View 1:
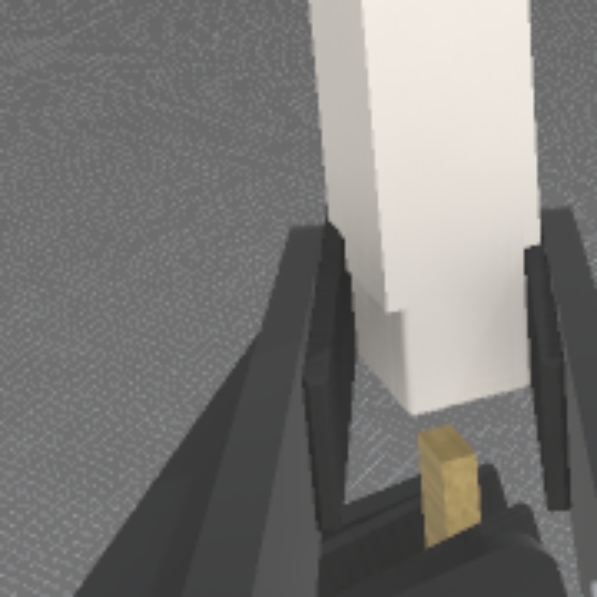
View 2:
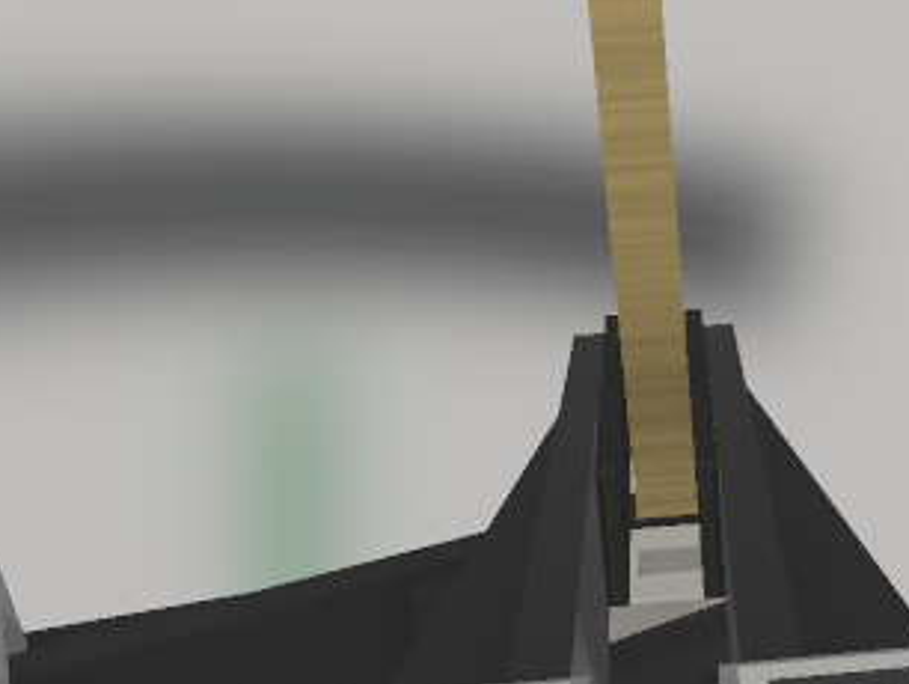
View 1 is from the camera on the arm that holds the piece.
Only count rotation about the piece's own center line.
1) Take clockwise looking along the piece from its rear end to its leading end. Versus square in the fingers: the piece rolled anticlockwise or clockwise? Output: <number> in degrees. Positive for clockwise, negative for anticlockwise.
-21
